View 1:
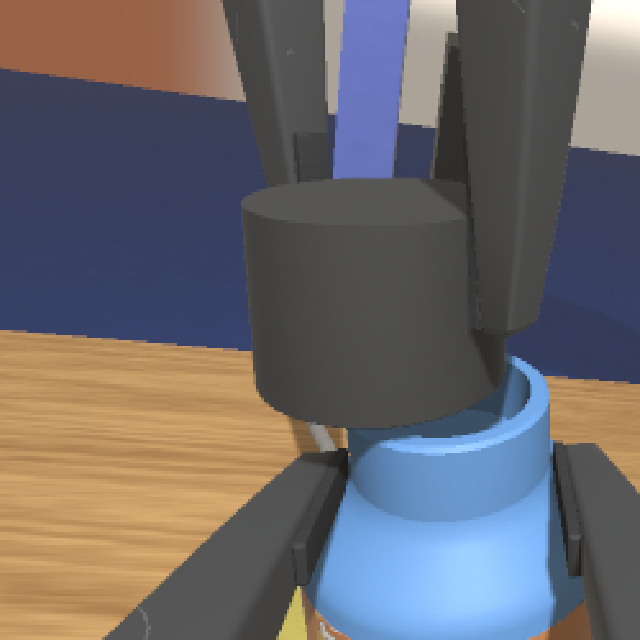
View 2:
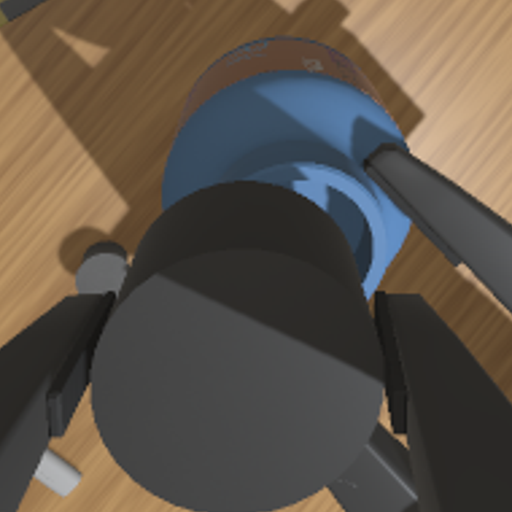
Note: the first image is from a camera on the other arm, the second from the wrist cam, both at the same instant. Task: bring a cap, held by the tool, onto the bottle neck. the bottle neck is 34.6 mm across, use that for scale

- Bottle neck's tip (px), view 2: (297, 251)
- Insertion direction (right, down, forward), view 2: [-0.09, -0.25, 0.96]
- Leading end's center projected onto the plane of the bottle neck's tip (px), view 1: (385, 384)
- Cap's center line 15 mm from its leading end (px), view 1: (381, 285)
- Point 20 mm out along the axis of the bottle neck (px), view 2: (304, 312)
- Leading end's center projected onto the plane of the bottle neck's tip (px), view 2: (244, 281)
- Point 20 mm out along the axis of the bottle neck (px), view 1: (441, 279)
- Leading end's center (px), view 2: (244, 289)
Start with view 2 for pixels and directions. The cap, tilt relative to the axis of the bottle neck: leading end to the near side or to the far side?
Far side
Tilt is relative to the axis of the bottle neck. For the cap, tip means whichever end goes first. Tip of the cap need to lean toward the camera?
Yes
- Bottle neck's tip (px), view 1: (447, 390)
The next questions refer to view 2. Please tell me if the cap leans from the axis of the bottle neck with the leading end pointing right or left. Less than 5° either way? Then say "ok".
ok
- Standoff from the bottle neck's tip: 3.0 mm
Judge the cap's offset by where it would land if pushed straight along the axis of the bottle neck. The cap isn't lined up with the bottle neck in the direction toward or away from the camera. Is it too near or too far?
Too far
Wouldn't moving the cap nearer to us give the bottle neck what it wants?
Yes
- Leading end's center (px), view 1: (384, 369)
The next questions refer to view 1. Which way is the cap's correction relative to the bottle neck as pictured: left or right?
Right
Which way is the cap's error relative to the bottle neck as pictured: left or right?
Left
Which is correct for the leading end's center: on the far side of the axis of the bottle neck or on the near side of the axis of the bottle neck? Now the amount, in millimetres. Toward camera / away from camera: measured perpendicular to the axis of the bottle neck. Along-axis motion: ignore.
4.1 mm to the far side
